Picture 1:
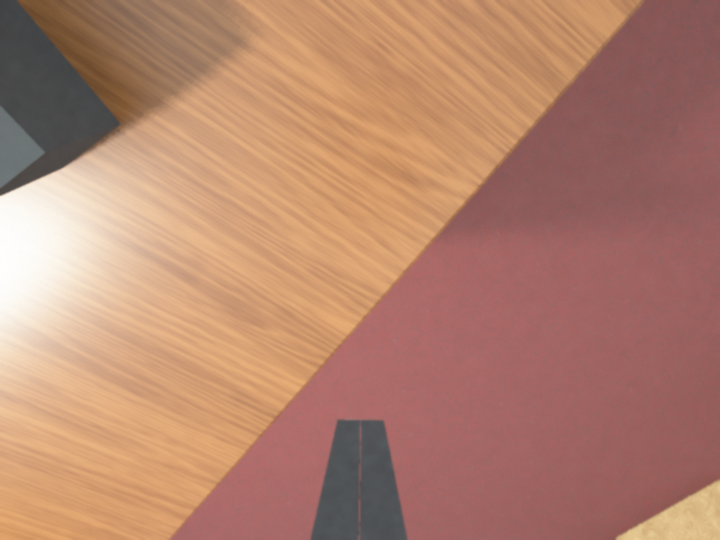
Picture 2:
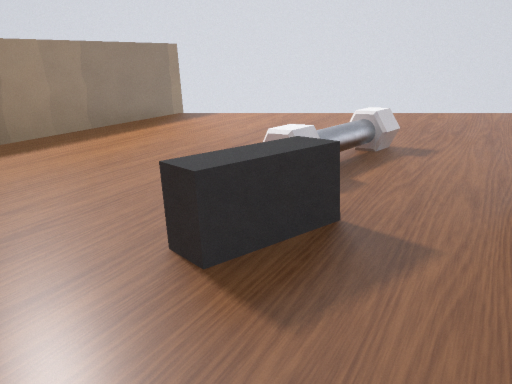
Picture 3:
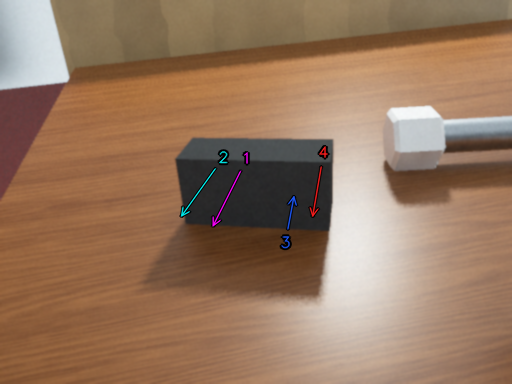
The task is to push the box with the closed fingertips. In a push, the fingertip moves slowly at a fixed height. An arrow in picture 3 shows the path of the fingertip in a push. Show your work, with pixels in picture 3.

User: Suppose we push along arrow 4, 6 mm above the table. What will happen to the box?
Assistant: Center of mass: (258, 182)
Path: (321, 166) to (312, 215)
Looking along the push, its line passes 34 mm left of the center of mass.
Pushing on the left turns it clockwise.
Answer: It slides, and turns clockwise by about 35° (seen from above).
